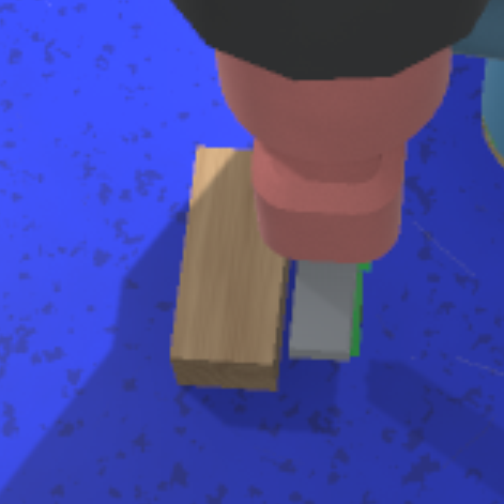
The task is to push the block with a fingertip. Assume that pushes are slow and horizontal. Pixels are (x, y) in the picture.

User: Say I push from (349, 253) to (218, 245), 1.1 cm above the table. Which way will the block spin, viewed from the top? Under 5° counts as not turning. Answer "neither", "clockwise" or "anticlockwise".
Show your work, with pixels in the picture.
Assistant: In the picture, it goes mostly left.
The center of mass is at (236, 267).
The push's line passes above the center of mass.
Pushing left, above the center of mass, turns it counterclockwise.
Answer: anticlockwise
